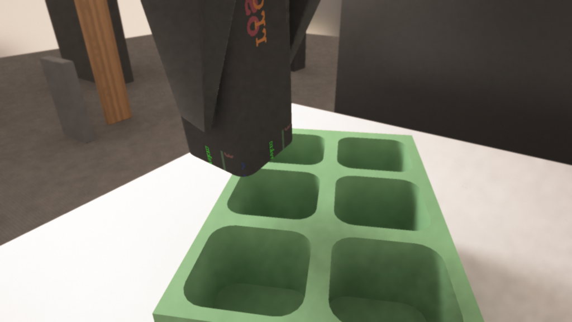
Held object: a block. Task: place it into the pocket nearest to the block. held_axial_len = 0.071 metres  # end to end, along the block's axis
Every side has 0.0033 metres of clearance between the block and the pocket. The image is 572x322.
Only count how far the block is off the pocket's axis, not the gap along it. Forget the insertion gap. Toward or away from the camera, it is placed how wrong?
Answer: Too much toward the camera
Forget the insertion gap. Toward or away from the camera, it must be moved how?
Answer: Away from the camera
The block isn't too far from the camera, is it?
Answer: No, it isn't.
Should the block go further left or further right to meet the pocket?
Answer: right
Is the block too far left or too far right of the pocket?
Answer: left
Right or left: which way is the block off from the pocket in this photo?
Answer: It's off to the left.
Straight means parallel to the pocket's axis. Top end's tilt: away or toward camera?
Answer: toward
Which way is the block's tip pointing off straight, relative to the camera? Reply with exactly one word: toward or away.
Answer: away
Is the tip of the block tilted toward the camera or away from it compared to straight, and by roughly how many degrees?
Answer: Away from the camera, 9°
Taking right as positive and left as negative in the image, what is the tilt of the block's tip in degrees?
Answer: 3°
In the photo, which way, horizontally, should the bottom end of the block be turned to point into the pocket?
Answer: Left
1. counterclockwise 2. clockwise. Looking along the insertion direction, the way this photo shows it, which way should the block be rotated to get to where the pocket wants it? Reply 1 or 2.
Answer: 1
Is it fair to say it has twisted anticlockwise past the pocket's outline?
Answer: No
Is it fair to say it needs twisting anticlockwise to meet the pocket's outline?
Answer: Yes
